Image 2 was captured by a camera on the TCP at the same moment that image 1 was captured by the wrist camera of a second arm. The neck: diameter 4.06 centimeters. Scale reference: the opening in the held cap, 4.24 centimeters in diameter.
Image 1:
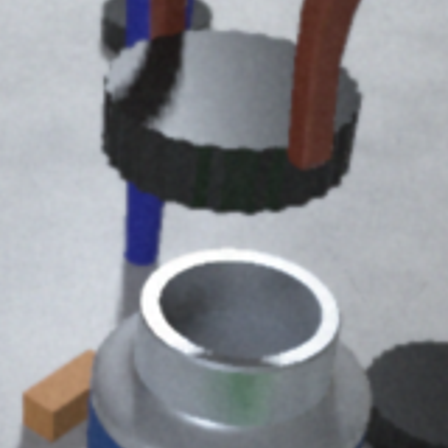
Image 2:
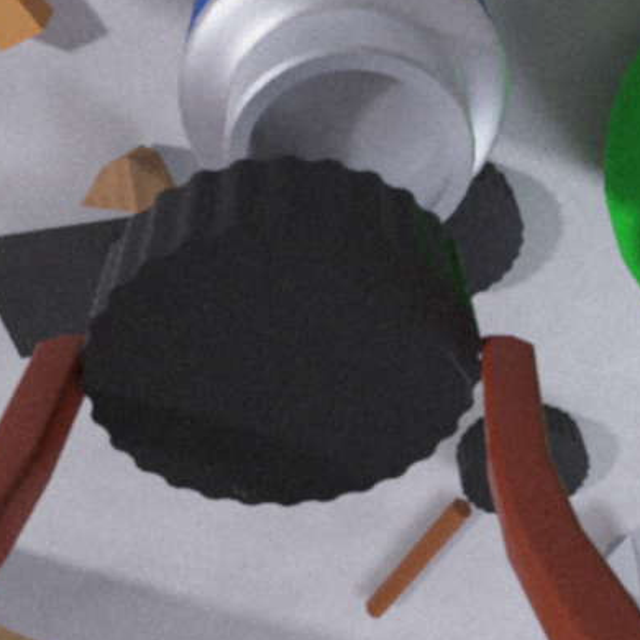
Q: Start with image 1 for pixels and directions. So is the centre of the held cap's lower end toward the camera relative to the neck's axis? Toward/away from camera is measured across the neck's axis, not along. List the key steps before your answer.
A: Image 1: leading end at (225, 147), neck at (240, 305)
Image 2: leading end at (289, 307), neck at (351, 163)
Let g be the gap along the axis, d the offset away from image 1's camera, and s the offset to the right in image 1
s ≈ -6.7 mm
In image 1 it looks 29.5 mm out along the axis: 0.81 g + 0.59 d + 0.01 s = 29.5
In image 2 it looks 18.1 mm out along the axis: 0.54 g - 0.47 d - 0.7 s = 18.1
Solving: g = 31.2 mm, d = 7.3 mm
=> no
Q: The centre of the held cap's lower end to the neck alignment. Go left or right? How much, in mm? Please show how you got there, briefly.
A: Leading end at (225, 147), neck at (240, 305)
Gap along the axis ≈ 31.2 mm
Pushed straight on, it lands at (209, 281)
Its miss has a component of 33.2 px left
Scale that way ≈ 4.96 px/mm
Offset = 33.2 / 4.96 = 6.7 mm
=> 6.7 mm right
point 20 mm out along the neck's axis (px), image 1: (251, 221)
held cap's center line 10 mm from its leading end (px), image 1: (230, 100)
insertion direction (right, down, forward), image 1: [-0.02, 0.78, 0.63]
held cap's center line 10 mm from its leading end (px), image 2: (288, 362)
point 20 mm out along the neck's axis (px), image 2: (358, 239)
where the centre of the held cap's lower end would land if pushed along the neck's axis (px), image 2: (291, 176)
